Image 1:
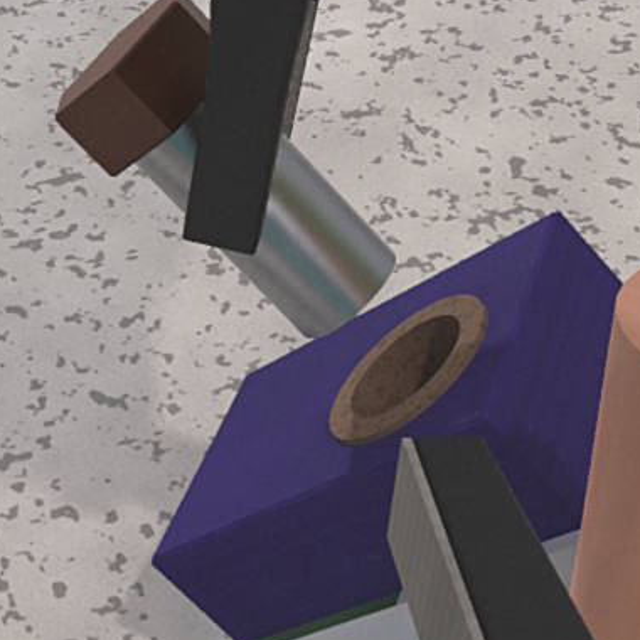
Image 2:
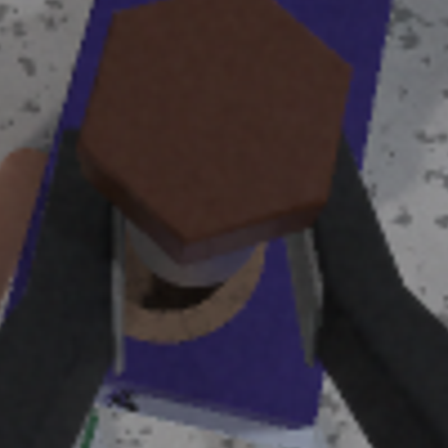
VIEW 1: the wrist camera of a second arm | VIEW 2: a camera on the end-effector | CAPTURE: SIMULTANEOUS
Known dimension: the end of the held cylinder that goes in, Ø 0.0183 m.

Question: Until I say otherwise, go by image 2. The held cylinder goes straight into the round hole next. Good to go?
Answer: Not yet. Move the held cylinder 3.6 mm left. Then slide it straight in.
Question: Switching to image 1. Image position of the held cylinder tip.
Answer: [348, 293]
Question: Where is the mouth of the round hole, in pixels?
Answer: [404, 366]
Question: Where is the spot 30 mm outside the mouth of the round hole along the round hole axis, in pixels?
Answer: [271, 226]
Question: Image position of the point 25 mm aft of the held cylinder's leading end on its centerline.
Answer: [235, 176]
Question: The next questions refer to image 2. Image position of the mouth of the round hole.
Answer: [166, 240]
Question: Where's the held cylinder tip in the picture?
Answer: [195, 220]
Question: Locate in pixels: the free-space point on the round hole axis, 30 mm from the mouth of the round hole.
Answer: [171, 192]
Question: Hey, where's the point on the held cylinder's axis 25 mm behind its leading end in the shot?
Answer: [204, 173]
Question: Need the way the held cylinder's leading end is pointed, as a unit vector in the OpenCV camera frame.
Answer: [-0.07, 0.33, 0.94]
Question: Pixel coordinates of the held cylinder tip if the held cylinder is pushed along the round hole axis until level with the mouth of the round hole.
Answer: [191, 239]
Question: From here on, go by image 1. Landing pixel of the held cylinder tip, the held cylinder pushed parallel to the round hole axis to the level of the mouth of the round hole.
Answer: [405, 353]
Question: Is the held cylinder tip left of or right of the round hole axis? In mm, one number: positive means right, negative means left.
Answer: 1.4
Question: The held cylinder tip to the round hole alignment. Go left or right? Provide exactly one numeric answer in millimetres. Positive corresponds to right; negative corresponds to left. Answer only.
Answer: -1.4
